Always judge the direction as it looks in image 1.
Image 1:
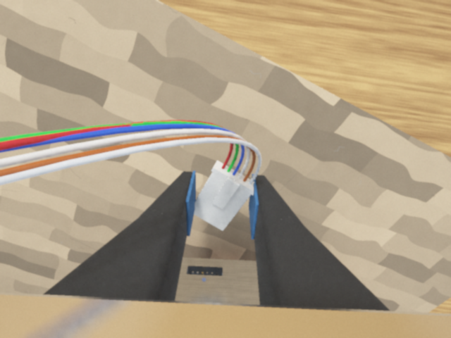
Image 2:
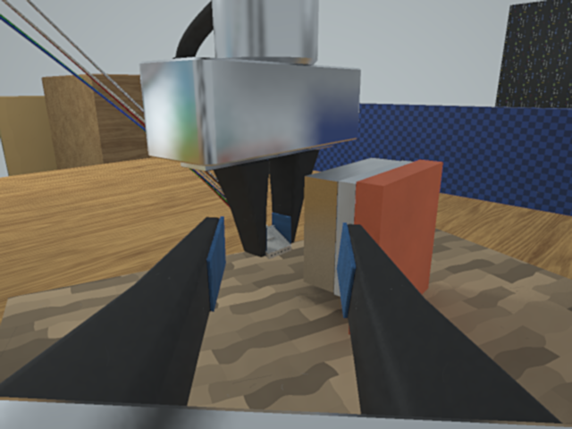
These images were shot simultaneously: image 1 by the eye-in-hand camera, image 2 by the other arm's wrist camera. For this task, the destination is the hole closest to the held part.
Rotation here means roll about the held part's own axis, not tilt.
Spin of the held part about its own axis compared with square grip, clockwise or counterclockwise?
Clockwise

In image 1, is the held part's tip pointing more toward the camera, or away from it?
Away
